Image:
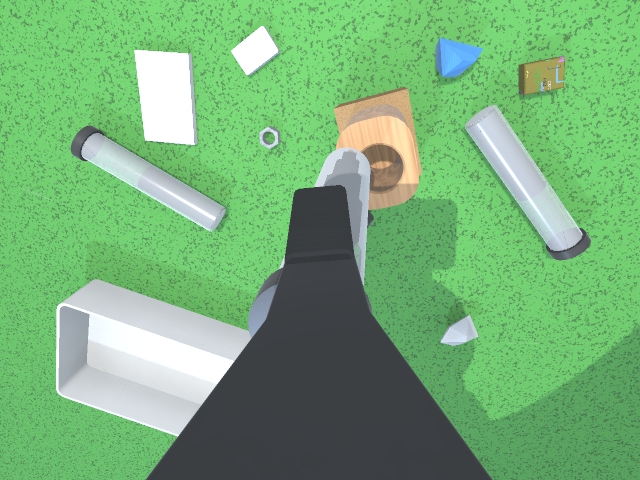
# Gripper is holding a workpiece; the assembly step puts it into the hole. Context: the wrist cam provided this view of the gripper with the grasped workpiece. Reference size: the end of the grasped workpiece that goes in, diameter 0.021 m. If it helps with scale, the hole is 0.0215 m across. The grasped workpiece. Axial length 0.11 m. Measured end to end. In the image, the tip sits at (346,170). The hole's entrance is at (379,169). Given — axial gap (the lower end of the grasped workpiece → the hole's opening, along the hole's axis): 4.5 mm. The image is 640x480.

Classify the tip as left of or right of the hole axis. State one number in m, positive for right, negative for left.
-0.014

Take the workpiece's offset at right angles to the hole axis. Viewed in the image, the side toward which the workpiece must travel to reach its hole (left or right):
Right

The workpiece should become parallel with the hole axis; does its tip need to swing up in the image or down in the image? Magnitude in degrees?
4.1° down

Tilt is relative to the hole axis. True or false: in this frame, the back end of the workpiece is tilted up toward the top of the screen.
False
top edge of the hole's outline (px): (380,144)
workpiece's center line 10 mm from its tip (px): (345,177)
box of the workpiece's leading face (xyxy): [325, 149, 368, 190]
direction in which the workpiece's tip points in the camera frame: [0.13, -0.47, 0.88]
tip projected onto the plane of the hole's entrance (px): (347,168)
